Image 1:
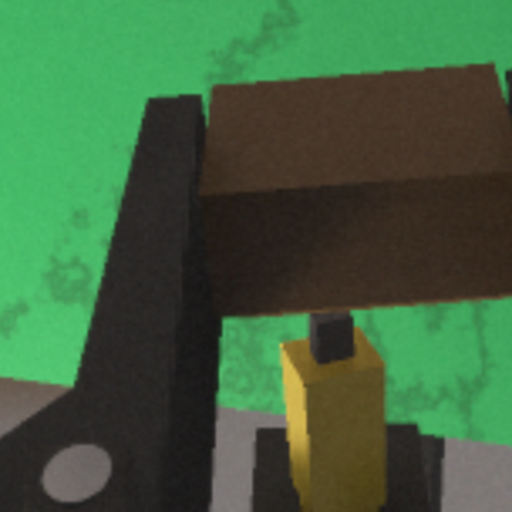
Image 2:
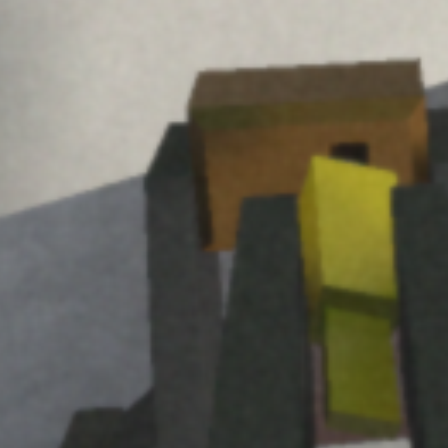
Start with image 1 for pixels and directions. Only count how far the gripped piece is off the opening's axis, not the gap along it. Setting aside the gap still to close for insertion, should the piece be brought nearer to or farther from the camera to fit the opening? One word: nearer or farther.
nearer

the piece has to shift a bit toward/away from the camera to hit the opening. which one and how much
toward, 3.5 mm

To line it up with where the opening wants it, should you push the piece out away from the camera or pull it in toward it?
Pull in

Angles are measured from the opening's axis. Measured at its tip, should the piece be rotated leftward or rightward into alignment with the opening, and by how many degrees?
Leftward, 3°

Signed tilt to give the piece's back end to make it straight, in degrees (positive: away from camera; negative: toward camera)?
+9°

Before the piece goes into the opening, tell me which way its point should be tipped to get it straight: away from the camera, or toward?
Toward
